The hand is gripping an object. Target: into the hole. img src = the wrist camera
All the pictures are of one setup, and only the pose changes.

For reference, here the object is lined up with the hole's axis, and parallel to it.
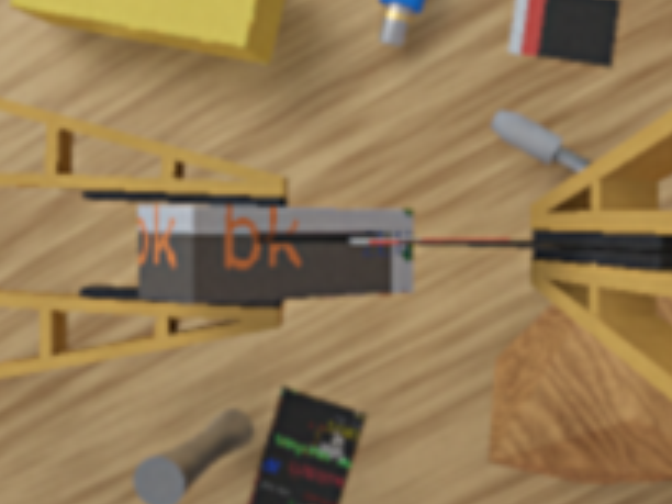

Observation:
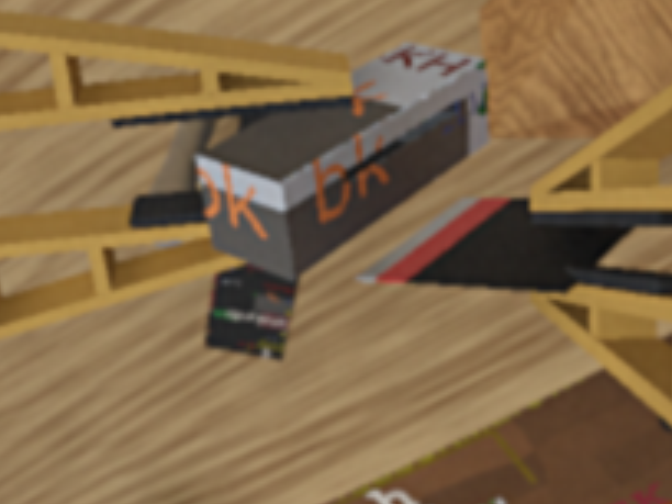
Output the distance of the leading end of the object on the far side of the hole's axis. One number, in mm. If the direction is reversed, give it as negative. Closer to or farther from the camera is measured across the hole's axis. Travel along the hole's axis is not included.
7.6
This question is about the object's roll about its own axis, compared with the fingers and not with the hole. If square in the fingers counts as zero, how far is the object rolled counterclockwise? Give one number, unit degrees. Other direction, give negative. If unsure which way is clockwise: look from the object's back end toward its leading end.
28
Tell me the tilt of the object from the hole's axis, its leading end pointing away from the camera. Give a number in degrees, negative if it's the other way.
13
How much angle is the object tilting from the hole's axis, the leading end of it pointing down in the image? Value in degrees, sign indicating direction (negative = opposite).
13

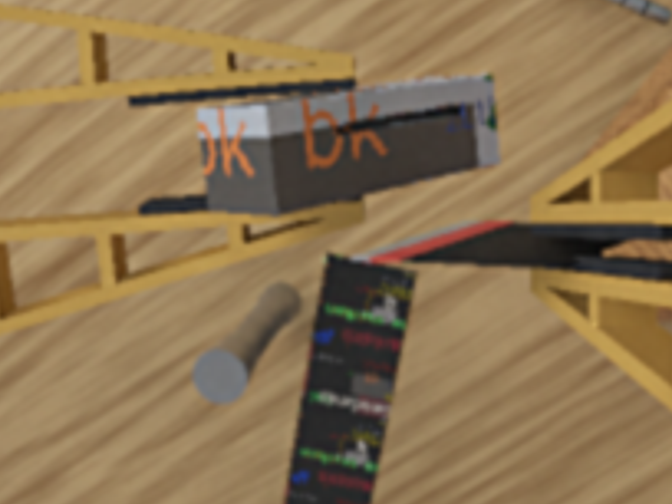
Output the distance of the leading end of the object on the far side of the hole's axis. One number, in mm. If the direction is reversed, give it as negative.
2.5
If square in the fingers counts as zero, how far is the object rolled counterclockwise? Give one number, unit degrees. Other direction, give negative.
12
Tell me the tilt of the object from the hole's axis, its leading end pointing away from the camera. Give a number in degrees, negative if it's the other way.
1
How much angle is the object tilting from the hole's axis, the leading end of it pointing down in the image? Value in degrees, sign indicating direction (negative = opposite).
2

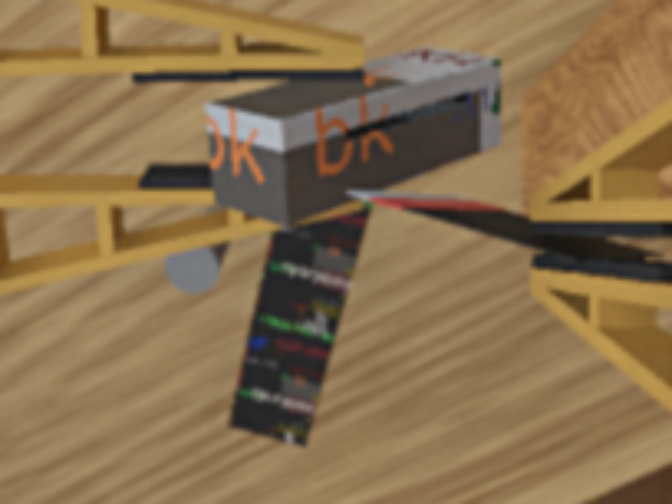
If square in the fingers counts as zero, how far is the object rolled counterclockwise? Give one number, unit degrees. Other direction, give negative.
0
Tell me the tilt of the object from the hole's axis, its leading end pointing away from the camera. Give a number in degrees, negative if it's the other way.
-2
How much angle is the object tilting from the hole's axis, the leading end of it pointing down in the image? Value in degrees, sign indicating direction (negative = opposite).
0
